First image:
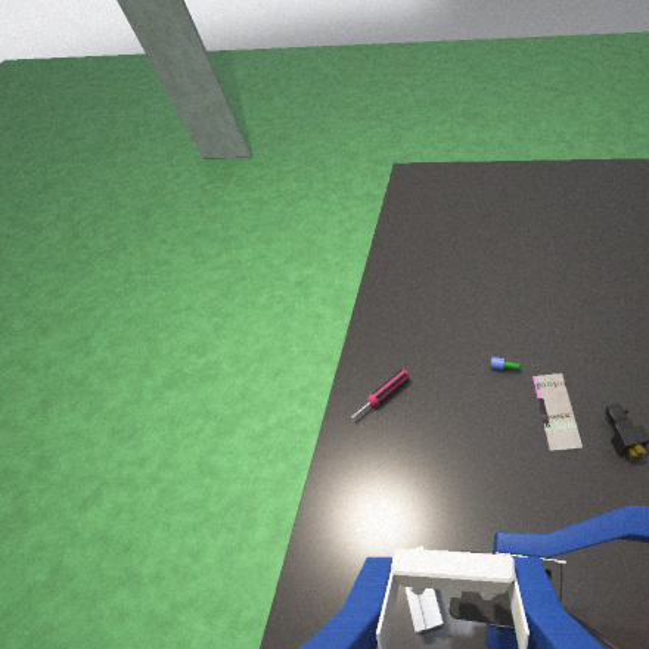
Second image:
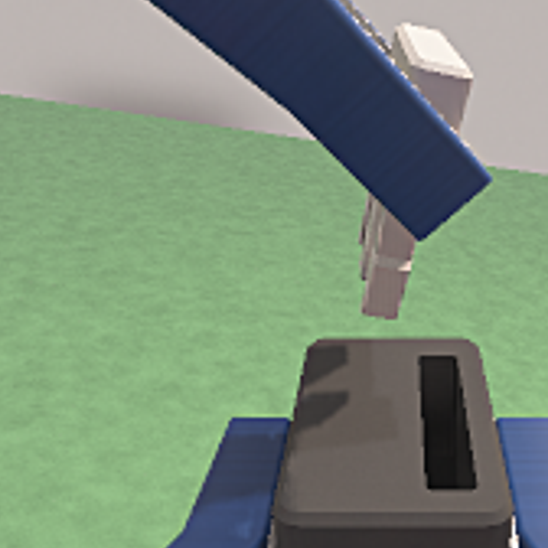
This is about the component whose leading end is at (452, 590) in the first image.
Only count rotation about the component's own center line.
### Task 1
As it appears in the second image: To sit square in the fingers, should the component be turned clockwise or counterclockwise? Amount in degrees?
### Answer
Counterclockwise, 3.9°
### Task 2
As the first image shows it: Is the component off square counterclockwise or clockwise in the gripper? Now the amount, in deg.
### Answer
Clockwise, 3.9°
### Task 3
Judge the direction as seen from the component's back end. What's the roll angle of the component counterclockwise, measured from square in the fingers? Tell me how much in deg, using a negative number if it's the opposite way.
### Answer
-3.9
